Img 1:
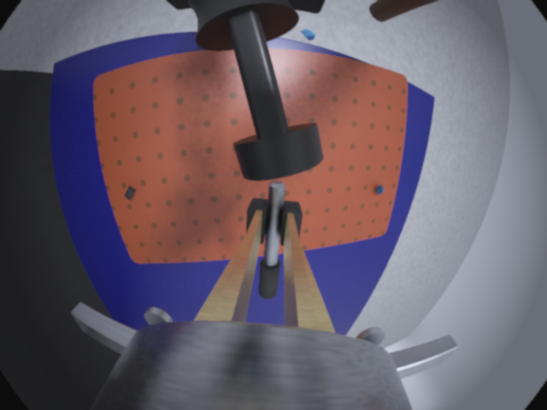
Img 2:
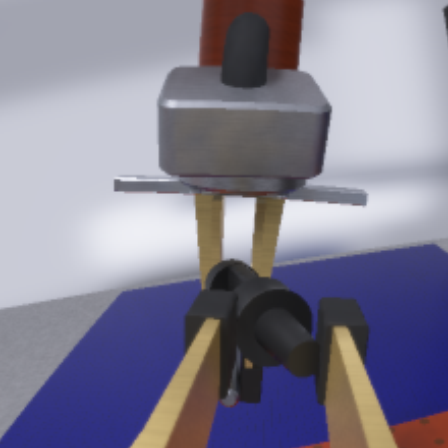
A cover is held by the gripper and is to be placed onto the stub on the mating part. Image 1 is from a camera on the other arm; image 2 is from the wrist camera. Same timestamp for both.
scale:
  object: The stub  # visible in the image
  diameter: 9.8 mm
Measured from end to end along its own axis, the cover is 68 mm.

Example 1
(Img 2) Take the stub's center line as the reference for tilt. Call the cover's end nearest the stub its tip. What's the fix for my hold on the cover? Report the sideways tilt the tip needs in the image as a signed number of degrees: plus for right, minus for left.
18°

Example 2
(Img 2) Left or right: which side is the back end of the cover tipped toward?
Right

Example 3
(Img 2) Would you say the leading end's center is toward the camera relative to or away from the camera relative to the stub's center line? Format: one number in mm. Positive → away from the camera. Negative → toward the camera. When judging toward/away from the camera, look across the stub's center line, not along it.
-63

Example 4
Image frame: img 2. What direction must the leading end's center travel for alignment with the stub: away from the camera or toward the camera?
Away
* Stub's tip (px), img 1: x=277, y=182
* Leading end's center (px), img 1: x=282, y=165
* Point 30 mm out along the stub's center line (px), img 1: x=282, y=129
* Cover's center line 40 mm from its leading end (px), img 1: x=241, y=9
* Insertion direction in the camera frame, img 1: [-0.08, 0.91, 0.42]
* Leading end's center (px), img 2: x=230, y=284
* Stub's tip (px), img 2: x=228, y=400
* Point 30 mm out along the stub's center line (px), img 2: x=225, y=435
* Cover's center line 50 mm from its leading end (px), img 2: x=279, y=333
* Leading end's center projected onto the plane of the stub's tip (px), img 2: x=233, y=267
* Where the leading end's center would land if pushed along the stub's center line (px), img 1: x=274, y=253
